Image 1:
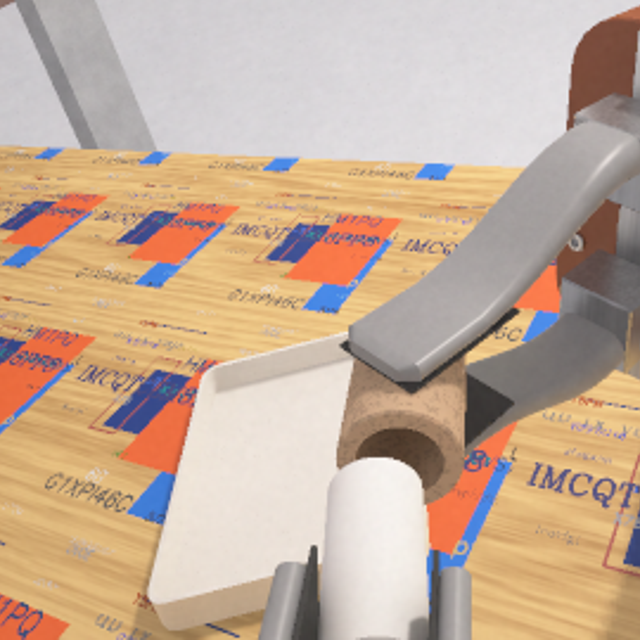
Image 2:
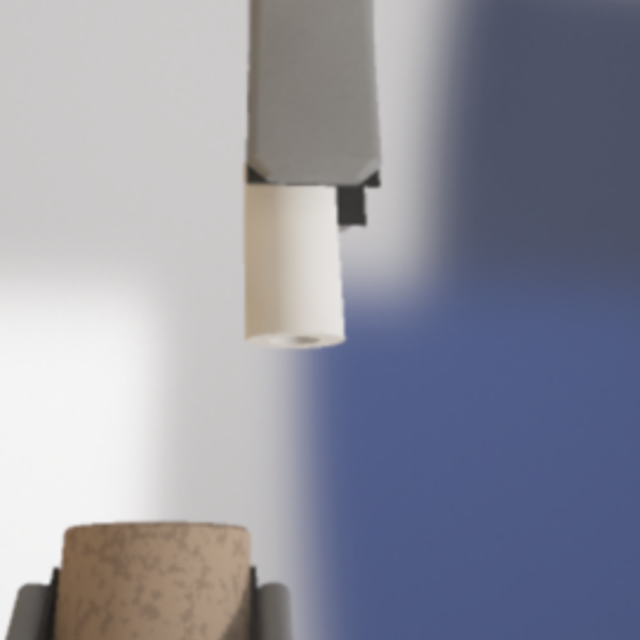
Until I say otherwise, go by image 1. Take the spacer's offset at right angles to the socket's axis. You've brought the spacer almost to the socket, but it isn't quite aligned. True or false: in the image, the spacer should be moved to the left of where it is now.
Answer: False
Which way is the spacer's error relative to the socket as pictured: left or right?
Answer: Left
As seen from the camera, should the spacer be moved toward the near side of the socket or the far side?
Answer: far
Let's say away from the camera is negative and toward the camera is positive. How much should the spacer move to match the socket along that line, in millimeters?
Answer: -15.1 mm
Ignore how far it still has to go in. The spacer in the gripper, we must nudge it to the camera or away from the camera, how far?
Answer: Away from the camera, 15.1 mm.
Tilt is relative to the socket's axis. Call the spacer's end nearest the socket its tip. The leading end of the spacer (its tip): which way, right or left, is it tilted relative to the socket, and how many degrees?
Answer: Left, 6°
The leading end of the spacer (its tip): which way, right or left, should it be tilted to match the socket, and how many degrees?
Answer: Right, 6°
